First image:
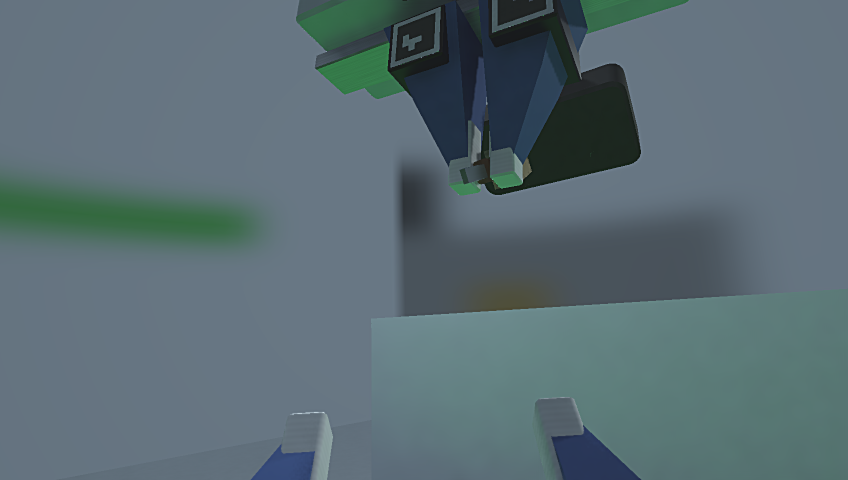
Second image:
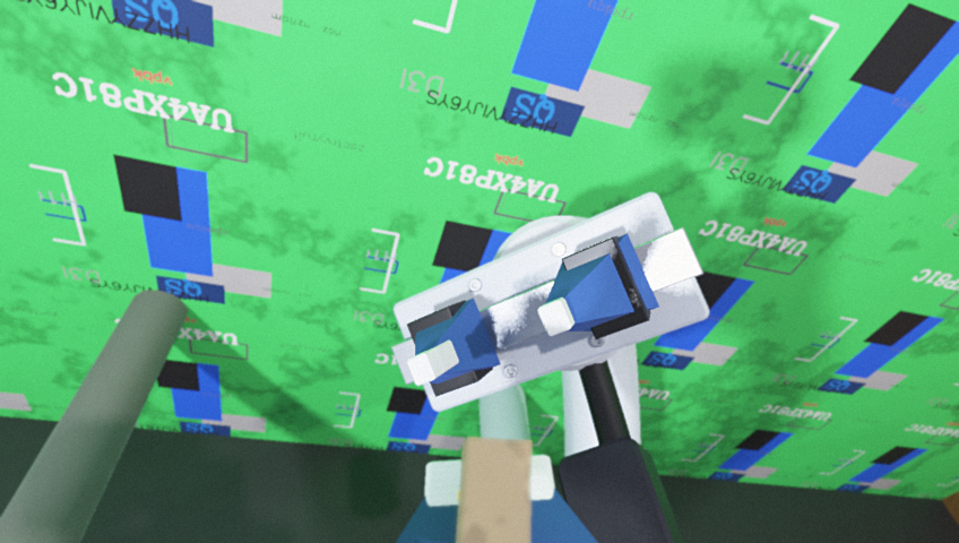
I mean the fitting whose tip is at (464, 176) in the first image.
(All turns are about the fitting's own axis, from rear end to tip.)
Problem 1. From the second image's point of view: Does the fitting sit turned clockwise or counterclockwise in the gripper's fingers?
Clockwise
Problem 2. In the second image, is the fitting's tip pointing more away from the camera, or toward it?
Away
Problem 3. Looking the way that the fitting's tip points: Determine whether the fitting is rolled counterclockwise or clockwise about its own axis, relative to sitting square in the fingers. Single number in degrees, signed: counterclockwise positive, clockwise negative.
-6
